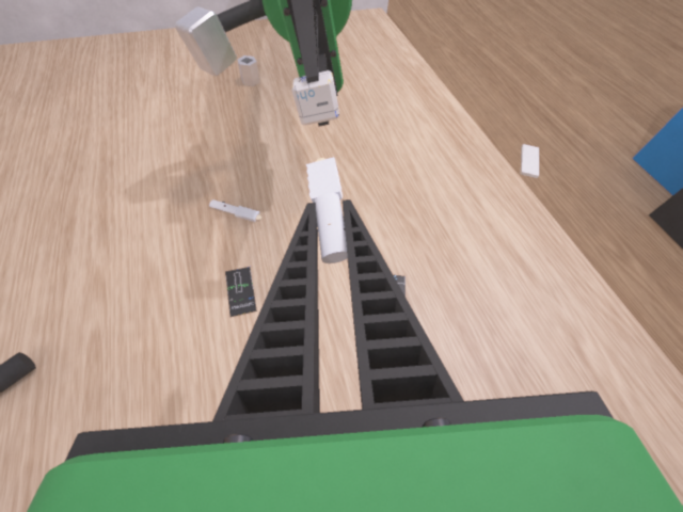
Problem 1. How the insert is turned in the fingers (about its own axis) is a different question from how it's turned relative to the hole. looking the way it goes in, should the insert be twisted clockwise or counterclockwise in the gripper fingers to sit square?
clockwise

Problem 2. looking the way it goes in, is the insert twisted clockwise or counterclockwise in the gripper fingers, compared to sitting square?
counterclockwise

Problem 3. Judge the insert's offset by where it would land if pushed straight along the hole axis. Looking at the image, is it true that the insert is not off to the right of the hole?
Yes

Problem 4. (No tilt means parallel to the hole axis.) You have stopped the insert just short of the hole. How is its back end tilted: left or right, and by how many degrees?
Right, 4°

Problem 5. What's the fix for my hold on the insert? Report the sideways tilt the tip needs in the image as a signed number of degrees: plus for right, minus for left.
4°

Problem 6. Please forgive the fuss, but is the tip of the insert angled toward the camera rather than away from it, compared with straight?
Yes
